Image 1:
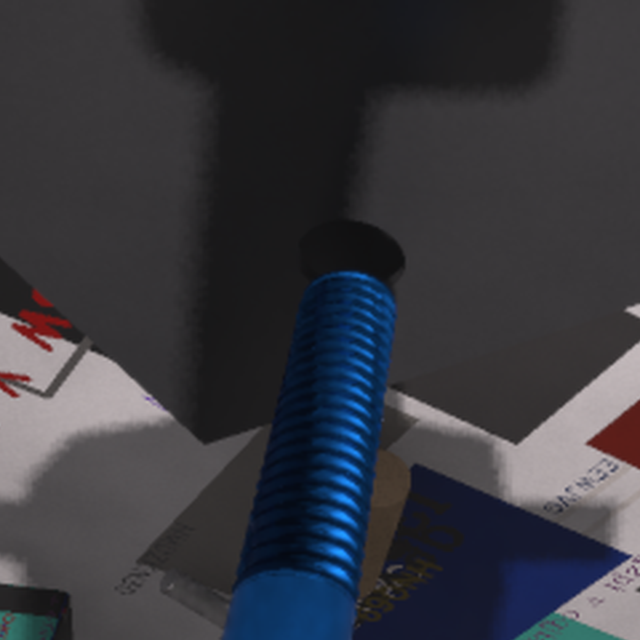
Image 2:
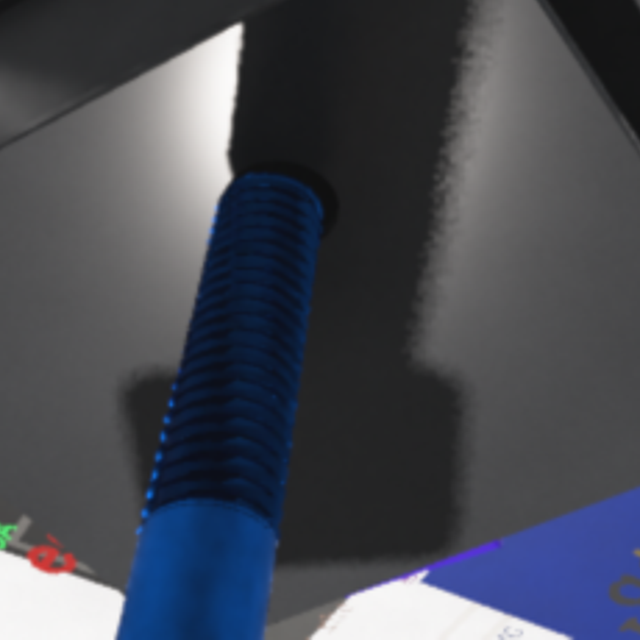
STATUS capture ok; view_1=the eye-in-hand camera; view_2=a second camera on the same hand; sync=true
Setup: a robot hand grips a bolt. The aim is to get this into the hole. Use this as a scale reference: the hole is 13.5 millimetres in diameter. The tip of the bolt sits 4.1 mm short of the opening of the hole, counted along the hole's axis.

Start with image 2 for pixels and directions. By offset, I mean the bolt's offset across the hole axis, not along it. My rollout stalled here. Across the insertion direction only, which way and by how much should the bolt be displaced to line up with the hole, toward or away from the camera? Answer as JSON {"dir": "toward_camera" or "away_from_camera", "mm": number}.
{"dir": "away_from_camera", "mm": 3.1}
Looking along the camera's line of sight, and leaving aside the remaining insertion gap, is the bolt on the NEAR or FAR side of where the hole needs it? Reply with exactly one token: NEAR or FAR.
NEAR
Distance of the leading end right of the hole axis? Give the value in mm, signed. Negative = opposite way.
-1.1
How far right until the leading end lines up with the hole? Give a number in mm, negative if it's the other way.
1.1
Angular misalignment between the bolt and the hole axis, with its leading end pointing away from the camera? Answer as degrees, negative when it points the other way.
-3
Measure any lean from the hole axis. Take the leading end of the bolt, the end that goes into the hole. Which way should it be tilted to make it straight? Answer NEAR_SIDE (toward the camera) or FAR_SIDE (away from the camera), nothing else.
FAR_SIDE
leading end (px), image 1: (349, 303)
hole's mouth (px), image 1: (350, 259)
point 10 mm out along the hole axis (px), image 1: (338, 321)
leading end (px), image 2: (270, 208)
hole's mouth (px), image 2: (281, 206)
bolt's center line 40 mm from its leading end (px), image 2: (207, 543)
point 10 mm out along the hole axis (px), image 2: (269, 268)
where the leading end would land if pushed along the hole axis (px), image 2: (275, 184)
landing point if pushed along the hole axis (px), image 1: (354, 278)
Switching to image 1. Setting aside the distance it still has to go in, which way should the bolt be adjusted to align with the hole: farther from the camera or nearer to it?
Nearer
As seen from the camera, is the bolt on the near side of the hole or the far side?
far
